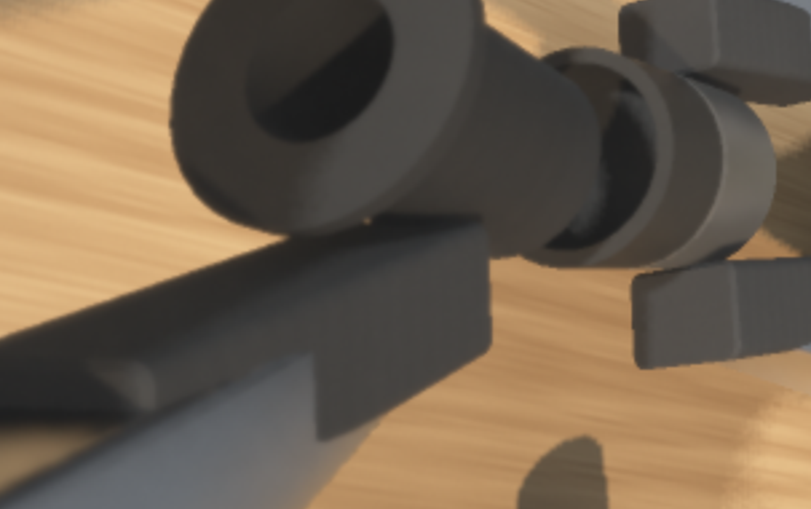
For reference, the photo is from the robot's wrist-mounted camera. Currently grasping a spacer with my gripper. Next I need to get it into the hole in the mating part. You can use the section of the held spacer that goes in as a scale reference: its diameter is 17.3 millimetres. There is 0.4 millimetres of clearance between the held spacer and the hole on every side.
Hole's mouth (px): [572, 154]
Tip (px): [510, 160]
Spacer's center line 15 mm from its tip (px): [422, 115]
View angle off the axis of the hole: 28.4°
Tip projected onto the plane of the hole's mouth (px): [568, 169]
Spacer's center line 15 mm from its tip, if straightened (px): [412, 145]
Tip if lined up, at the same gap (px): [515, 144]
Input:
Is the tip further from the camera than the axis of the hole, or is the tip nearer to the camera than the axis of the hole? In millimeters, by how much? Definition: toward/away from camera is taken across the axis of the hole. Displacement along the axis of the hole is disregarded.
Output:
0 mm
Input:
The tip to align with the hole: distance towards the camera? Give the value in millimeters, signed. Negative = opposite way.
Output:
0
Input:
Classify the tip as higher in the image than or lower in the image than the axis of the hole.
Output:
Lower
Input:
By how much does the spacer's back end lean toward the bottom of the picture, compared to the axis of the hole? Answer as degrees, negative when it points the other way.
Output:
-9.2
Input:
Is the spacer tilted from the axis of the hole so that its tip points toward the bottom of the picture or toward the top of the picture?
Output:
Down
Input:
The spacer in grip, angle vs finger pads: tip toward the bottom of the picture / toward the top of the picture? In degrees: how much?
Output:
23.7° down
